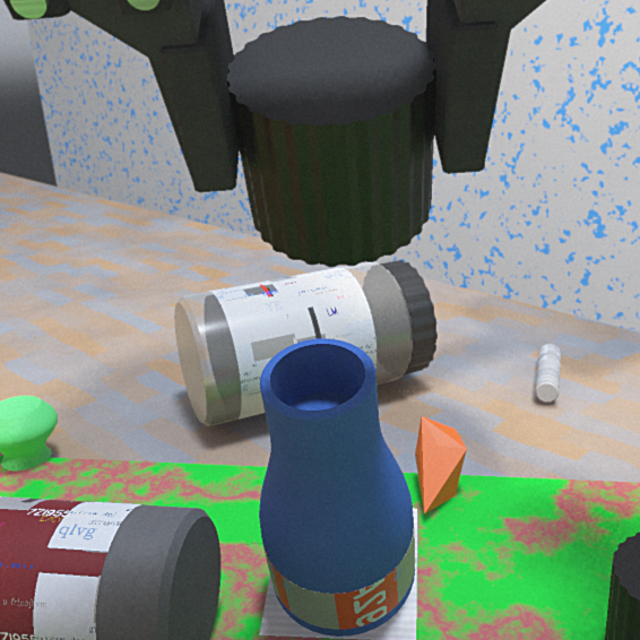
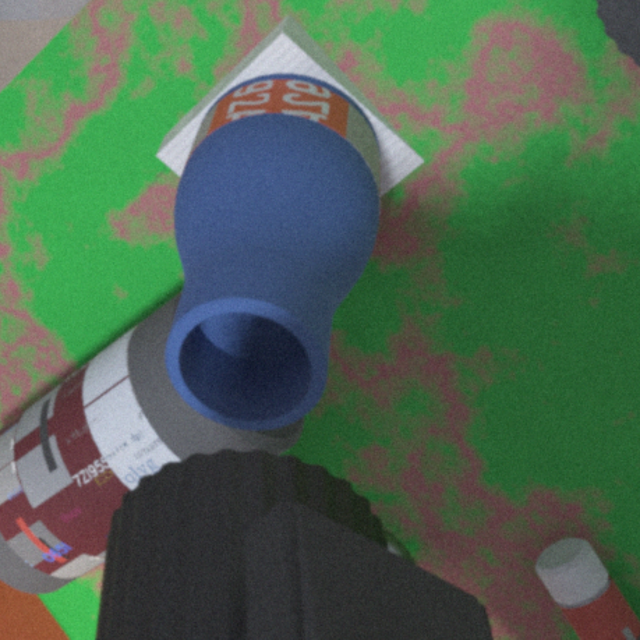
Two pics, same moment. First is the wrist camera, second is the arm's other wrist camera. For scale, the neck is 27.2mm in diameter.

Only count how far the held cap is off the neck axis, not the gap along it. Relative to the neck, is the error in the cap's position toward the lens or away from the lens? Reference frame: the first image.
Toward the lens

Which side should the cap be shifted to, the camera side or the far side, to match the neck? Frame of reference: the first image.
The far side, 0.9 mm.

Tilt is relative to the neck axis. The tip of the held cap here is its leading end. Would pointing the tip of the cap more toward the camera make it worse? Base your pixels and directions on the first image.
No

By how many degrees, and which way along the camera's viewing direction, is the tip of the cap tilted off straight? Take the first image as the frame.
9° away from the camera
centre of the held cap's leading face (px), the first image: (341, 204)
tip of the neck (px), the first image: (317, 375)
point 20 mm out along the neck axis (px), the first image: (308, 308)
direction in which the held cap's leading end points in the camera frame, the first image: [0.05, 0.68, 0.73]
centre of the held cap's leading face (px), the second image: (245, 548)
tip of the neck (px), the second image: (244, 368)
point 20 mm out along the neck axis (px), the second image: (228, 449)
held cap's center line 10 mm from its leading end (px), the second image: (246, 618)
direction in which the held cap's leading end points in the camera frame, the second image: [0.10, -0.50, 0.86]
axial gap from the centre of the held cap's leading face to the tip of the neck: 45.3 mm
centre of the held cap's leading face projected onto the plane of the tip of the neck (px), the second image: (279, 336)
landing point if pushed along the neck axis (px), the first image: (356, 373)

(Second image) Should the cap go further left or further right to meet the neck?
left
